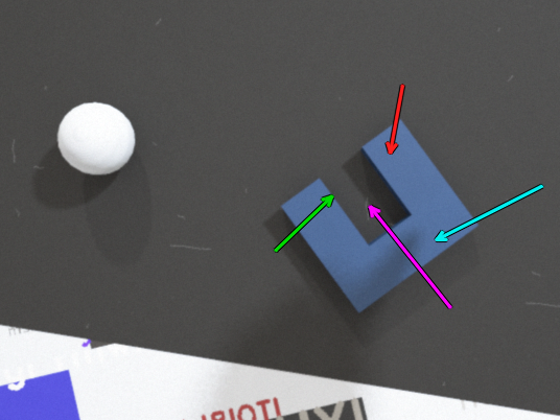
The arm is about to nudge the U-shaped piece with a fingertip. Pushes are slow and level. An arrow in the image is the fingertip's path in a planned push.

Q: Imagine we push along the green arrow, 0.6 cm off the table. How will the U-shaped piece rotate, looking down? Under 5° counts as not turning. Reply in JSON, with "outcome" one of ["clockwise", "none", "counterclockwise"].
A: {"outcome": "clockwise"}
